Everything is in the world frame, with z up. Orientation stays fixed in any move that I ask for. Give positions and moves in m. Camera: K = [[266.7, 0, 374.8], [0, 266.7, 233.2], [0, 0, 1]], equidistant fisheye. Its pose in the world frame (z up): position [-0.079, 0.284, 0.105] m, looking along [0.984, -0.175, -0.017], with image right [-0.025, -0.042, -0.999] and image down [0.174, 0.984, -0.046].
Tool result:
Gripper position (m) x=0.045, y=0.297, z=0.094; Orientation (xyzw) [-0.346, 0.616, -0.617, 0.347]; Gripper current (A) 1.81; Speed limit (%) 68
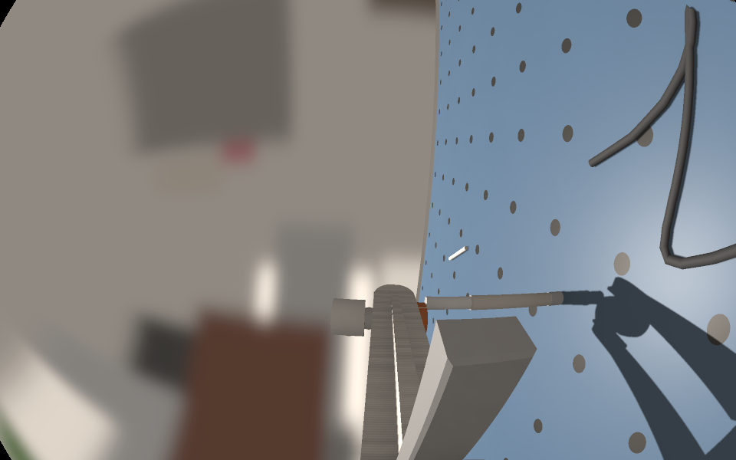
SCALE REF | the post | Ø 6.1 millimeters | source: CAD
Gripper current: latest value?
1.81 A

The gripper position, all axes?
x=0.045, y=0.297, z=0.094

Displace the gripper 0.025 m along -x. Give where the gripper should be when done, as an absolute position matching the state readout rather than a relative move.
x=0.020, y=0.297, z=0.094
